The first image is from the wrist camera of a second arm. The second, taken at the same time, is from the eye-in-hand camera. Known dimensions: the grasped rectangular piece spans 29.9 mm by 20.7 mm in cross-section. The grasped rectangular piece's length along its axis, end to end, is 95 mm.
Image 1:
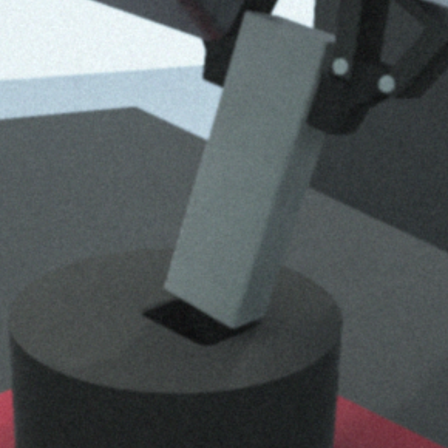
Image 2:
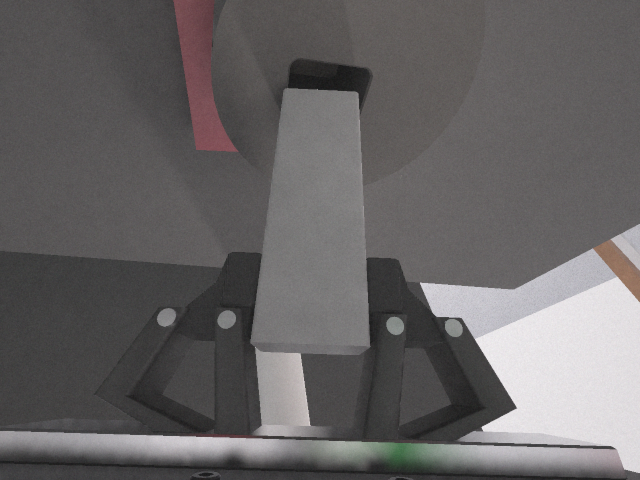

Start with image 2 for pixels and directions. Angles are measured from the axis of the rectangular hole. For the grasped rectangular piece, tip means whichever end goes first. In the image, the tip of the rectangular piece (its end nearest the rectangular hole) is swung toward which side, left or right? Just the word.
right
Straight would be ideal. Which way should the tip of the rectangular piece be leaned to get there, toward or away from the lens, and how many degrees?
Away from the lens, 3.5°
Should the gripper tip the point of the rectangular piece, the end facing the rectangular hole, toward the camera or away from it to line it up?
Away from it
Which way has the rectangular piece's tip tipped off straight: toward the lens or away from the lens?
Toward the lens, by 3.5°.
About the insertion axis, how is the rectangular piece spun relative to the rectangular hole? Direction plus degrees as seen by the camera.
CCW 10.5°
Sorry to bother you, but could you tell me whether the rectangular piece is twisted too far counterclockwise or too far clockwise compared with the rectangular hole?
Counterclockwise
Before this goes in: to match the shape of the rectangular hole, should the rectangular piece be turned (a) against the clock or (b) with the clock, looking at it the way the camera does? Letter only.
b
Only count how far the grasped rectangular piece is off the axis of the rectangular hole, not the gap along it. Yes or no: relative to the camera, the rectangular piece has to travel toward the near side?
Yes
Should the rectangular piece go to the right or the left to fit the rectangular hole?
It should go to the right.
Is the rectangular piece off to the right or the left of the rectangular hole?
It's off to the left.
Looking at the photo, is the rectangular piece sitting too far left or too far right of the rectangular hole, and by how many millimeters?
Too far left, 5.1 mm
